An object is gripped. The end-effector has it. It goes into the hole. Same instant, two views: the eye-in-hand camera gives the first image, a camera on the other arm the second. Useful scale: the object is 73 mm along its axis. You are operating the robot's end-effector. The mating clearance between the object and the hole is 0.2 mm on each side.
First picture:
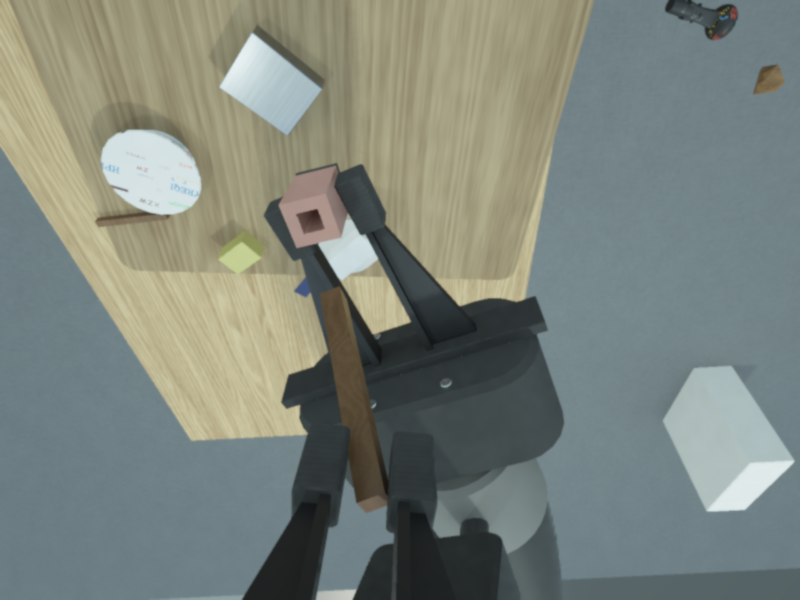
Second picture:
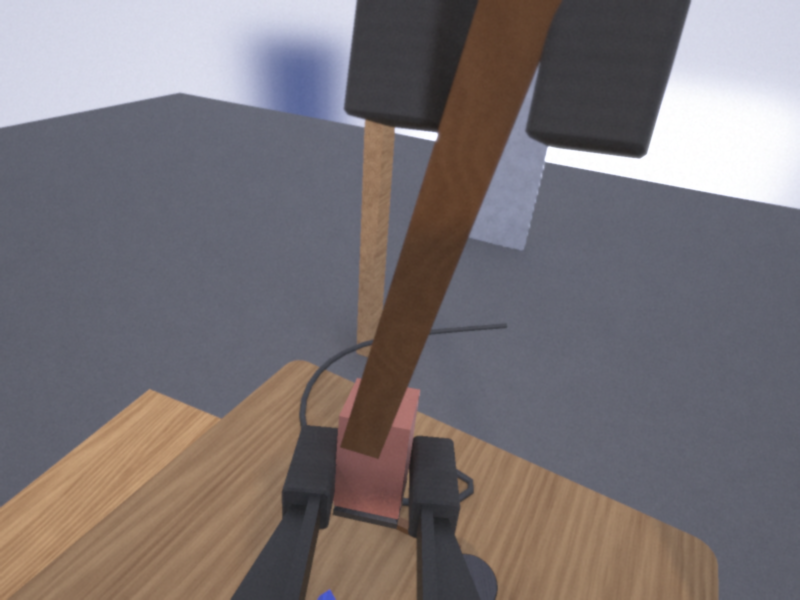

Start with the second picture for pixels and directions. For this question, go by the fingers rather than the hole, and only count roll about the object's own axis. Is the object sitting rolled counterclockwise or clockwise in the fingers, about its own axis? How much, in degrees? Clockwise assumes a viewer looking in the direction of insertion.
22° counterclockwise
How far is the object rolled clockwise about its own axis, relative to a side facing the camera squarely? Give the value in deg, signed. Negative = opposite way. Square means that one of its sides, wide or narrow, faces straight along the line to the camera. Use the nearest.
-3
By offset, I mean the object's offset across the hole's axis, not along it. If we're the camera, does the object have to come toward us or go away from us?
away from us
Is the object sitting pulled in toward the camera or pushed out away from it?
Pulled in toward the camera, 24 mm.
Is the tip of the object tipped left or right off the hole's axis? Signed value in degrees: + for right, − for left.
-9
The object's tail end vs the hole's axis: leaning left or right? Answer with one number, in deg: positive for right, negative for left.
9
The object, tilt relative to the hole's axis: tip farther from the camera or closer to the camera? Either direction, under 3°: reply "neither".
farther
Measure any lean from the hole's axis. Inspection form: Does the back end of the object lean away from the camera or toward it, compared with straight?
The back end leans 15° toward the camera.
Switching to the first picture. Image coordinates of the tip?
(333, 296)
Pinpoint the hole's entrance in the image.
(310, 221)
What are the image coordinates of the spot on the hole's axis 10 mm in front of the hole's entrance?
(305, 235)
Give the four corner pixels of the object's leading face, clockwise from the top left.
(319, 293), (339, 286), (346, 299), (327, 307)
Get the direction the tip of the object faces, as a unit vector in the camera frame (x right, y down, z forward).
[-0.23, -0.68, 0.70]
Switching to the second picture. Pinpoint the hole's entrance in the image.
(381, 402)
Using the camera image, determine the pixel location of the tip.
(363, 436)
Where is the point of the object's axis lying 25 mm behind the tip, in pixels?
(397, 340)
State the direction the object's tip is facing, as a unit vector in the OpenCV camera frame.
[-0.25, 0.75, 0.61]
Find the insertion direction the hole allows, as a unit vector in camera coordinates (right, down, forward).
[-0.10, 0.91, 0.40]
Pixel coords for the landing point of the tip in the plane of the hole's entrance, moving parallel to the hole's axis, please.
(360, 476)
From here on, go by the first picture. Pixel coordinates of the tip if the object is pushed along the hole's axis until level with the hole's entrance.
(336, 282)
